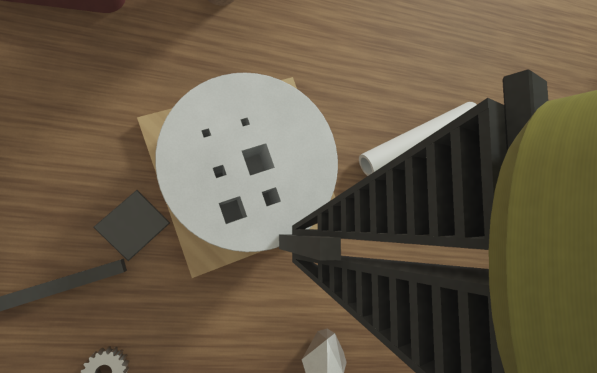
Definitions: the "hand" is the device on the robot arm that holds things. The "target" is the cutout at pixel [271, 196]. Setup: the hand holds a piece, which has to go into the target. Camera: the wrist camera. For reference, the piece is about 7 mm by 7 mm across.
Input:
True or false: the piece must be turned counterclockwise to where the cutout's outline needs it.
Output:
True
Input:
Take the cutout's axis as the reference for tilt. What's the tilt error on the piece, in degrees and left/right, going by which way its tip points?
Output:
2° left
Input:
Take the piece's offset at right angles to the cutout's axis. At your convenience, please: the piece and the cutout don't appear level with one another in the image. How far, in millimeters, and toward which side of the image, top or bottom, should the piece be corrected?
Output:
Toward the top, 21.9 mm
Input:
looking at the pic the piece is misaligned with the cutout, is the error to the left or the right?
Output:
to the right
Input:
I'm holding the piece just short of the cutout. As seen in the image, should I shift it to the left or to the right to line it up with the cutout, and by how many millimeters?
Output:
To the left, 7.4 mm
